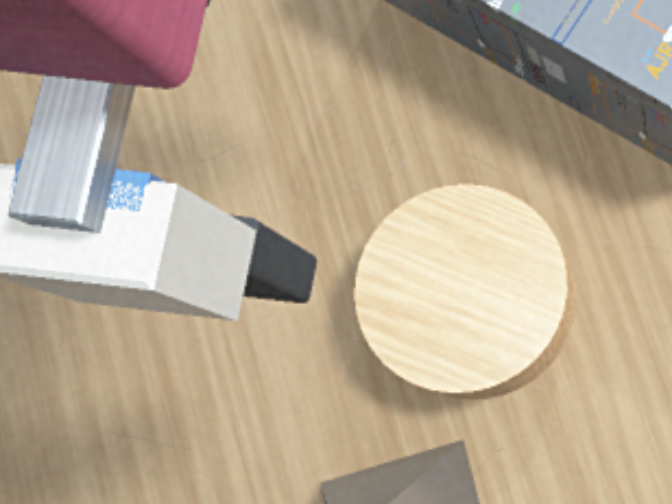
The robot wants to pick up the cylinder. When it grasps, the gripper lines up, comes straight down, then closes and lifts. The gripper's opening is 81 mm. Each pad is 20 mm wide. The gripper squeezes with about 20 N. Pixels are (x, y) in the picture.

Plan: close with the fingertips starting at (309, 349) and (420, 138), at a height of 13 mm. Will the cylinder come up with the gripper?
No.
